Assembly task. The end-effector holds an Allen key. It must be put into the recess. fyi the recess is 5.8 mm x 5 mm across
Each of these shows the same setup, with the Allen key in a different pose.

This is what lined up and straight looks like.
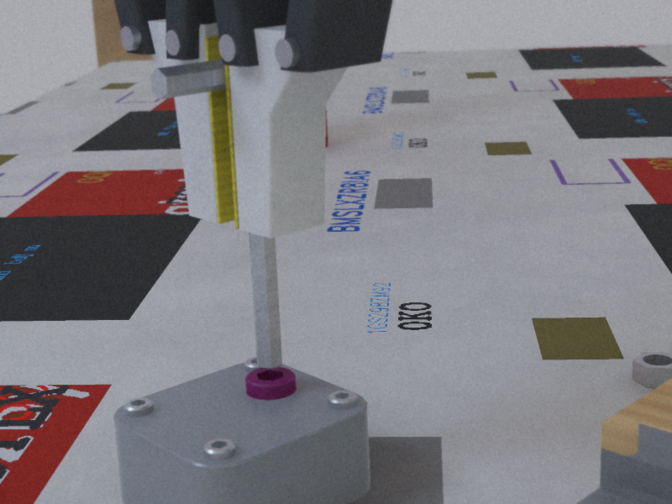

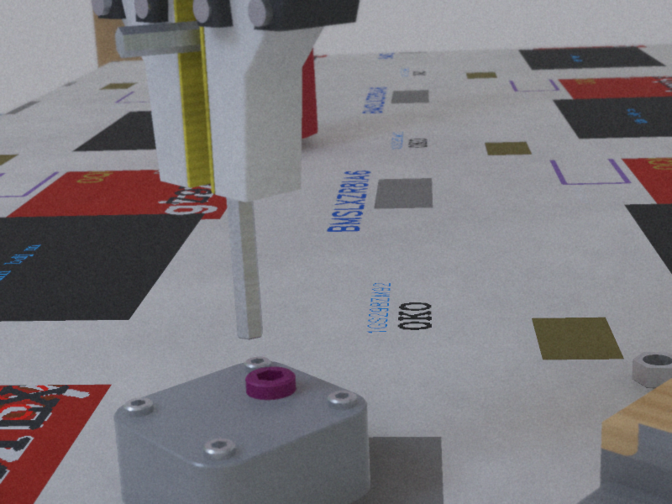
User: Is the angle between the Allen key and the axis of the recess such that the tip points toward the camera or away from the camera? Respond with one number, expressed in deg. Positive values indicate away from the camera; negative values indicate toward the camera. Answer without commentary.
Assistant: -3
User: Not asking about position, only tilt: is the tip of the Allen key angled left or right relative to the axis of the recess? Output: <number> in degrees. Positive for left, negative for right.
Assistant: -1
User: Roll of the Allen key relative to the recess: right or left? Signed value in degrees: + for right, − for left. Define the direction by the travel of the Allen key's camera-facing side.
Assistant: -14
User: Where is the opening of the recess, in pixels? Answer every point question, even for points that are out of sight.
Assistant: (270, 375)
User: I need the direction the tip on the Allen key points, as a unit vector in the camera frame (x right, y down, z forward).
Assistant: [0.06, 0.97, 0.24]
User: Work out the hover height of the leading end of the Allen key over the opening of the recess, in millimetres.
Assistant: 9

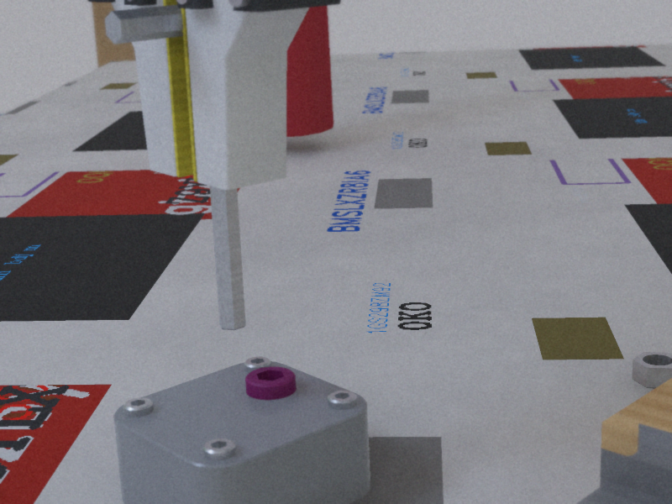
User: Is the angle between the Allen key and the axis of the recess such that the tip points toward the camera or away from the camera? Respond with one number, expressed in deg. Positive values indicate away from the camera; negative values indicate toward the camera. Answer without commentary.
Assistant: 0
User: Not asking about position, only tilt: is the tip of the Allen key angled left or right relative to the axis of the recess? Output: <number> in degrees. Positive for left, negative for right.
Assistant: 0
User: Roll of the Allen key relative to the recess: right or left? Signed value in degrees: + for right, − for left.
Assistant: +1
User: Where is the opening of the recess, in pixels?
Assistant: (270, 375)
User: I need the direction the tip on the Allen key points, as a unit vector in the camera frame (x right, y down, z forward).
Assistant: [0.04, 0.96, 0.28]
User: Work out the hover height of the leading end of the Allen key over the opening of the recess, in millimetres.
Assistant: 12

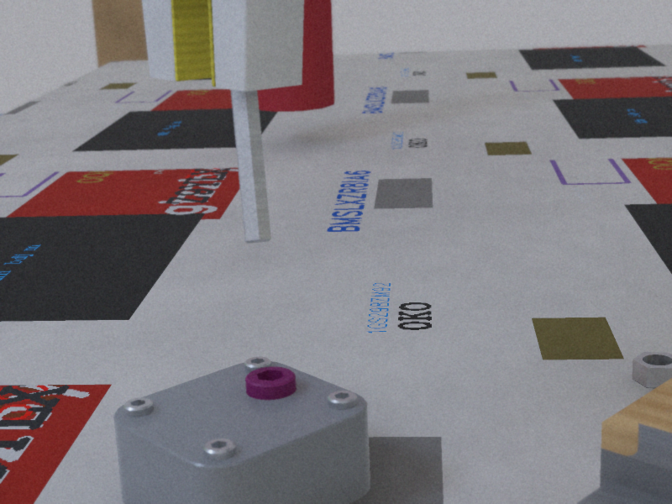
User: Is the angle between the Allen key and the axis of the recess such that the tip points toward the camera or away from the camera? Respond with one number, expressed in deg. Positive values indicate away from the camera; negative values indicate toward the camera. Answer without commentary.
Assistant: -19
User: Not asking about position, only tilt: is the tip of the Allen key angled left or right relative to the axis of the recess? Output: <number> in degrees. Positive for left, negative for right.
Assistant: -2
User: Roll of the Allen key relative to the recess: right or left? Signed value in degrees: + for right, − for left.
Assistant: -2
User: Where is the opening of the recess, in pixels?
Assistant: (270, 375)
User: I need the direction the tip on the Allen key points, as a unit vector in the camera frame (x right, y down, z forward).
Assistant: [0.10, 0.99, -0.04]
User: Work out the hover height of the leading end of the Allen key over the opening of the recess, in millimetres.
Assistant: 28

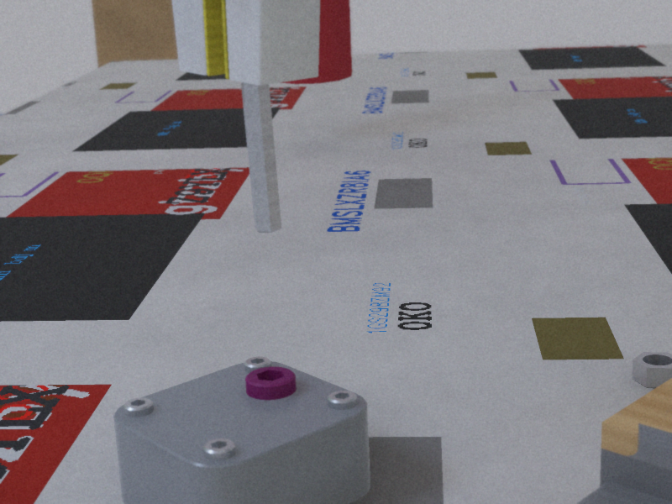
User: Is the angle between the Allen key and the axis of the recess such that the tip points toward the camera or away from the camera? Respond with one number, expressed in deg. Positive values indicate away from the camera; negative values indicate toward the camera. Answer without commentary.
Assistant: +1
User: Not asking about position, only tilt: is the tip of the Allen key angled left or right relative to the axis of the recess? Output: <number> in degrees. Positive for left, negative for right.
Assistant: -2
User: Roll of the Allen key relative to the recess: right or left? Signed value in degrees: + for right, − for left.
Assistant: +2
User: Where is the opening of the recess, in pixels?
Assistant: (270, 375)
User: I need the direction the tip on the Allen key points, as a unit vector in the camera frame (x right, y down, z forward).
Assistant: [0.07, 0.95, 0.31]
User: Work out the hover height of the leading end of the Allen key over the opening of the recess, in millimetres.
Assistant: 29

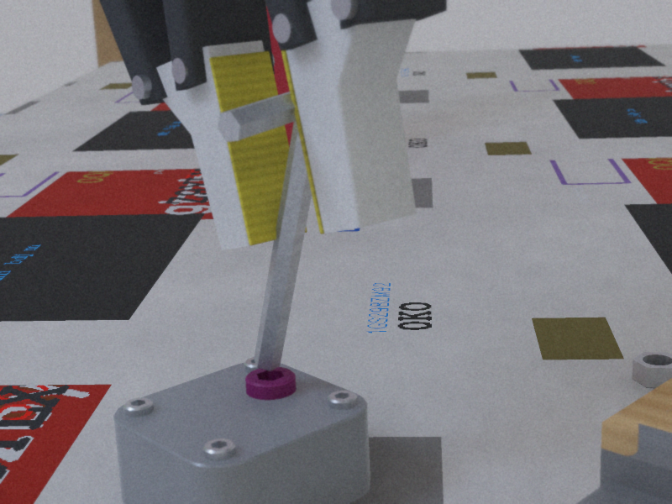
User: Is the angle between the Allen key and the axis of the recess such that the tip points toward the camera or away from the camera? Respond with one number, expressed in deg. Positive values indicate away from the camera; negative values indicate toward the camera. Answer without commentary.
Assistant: +17
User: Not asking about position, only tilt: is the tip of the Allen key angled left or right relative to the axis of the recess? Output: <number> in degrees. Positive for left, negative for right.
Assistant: +11
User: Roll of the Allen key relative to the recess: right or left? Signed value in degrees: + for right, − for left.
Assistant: +8
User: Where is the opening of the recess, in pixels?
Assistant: (270, 375)
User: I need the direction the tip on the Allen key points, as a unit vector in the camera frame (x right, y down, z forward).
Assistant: [-0.17, 0.83, 0.53]
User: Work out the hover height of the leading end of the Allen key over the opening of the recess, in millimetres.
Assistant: 2

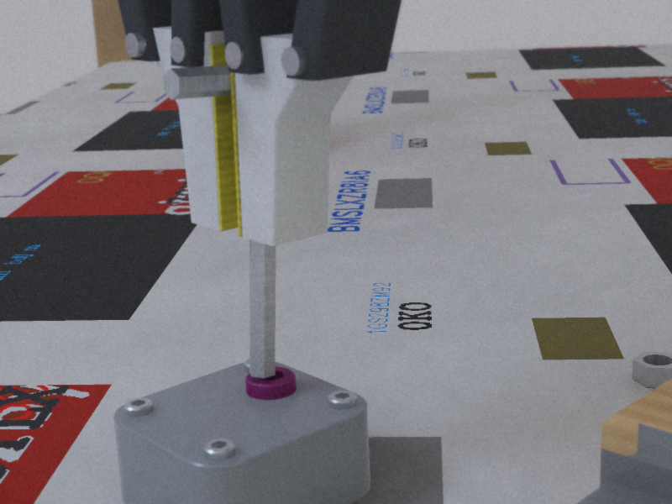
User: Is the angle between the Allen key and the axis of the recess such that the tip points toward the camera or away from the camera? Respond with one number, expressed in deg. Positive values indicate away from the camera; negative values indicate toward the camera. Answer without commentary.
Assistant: -2
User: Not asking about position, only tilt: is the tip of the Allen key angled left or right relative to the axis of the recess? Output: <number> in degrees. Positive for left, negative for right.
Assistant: +4
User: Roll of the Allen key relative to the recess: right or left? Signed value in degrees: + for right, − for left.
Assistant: 0
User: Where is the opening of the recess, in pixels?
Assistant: (270, 375)
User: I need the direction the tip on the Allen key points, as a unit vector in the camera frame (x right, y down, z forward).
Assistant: [-0.02, 0.97, 0.25]
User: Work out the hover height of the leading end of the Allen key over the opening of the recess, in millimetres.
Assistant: 1

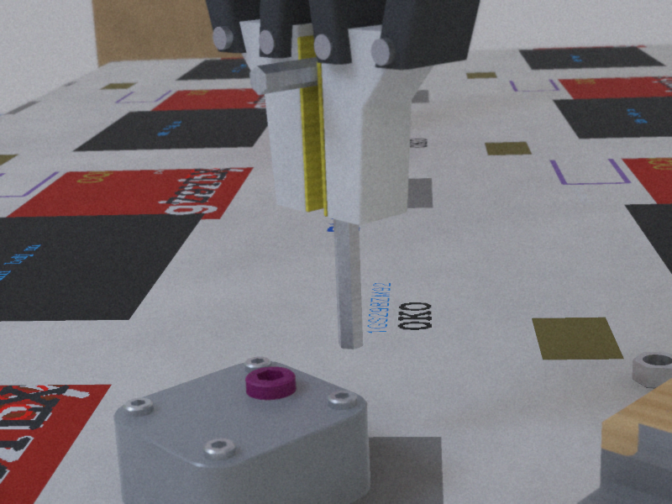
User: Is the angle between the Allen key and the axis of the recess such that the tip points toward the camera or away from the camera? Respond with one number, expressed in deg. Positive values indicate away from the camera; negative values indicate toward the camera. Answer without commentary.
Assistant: 0
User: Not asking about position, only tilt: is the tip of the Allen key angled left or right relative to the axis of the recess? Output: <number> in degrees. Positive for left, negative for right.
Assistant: 0
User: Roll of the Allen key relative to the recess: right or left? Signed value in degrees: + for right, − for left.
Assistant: 0
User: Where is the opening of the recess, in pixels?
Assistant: (270, 375)
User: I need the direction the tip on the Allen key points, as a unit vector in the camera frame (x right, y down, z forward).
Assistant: [0.04, 0.96, 0.28]
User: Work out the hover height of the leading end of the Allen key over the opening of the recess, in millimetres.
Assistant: 0
